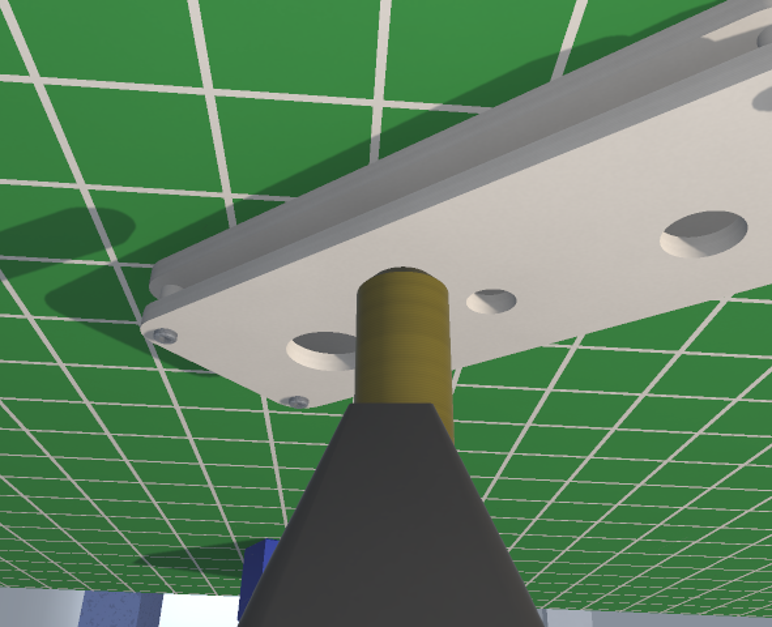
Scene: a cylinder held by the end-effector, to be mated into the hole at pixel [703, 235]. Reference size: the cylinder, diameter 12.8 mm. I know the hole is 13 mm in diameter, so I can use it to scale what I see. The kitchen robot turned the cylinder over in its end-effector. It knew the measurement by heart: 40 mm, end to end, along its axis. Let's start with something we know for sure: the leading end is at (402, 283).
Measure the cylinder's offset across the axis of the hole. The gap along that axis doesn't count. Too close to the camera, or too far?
Too close.

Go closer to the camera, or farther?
Farther.
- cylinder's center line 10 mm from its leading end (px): (403, 347)
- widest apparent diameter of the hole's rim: 89 px
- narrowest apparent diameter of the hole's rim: 45 px
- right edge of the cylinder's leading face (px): (433, 279)
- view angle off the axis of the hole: 57°
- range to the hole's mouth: 13.5 cm
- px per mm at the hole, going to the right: 6.8
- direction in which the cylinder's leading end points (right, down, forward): [0.00, -0.88, 0.48]
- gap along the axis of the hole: 14.4 mm
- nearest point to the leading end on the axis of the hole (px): (719, 316)
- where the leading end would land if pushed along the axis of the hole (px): (404, 200)
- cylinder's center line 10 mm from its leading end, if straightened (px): (401, 346)
